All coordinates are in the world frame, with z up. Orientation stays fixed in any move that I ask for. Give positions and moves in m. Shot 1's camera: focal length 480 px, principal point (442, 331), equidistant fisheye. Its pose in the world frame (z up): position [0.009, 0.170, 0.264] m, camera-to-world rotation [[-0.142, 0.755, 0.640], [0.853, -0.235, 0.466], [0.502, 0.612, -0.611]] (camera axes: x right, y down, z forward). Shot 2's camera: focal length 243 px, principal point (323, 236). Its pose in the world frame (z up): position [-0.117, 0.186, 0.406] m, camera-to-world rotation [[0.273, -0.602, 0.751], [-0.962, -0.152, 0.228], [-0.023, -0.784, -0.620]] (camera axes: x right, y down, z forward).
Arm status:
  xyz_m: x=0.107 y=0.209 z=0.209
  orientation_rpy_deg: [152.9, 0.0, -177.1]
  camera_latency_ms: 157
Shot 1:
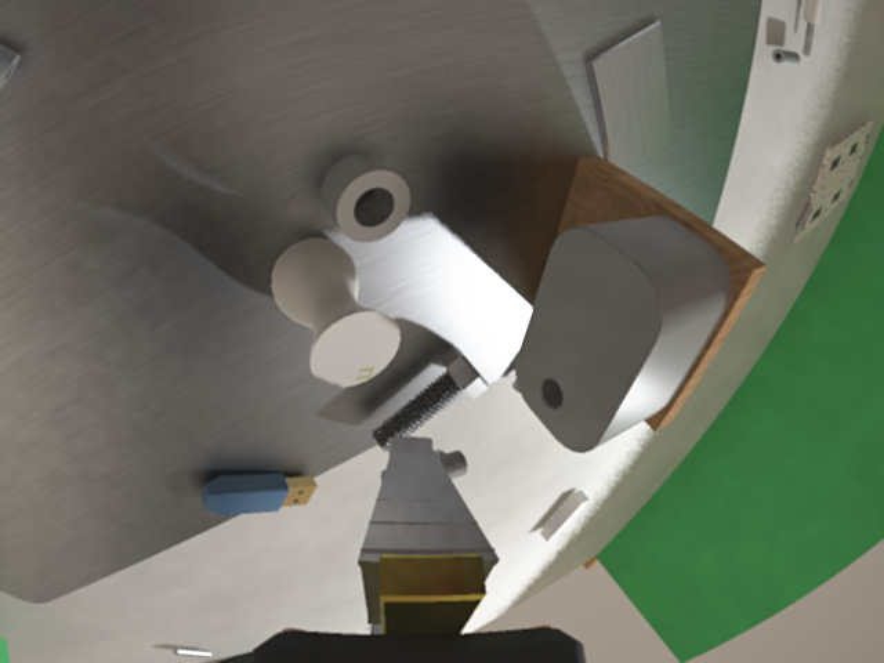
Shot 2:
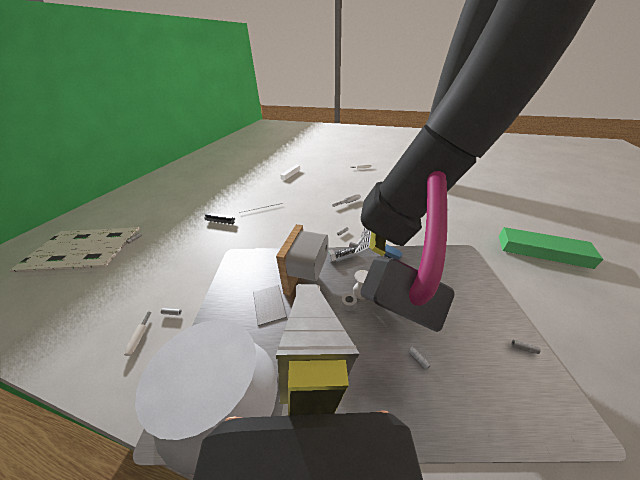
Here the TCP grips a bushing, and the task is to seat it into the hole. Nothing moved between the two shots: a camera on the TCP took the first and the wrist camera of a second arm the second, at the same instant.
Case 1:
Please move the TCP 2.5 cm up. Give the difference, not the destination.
x=0.000 y=0.000 z=0.025
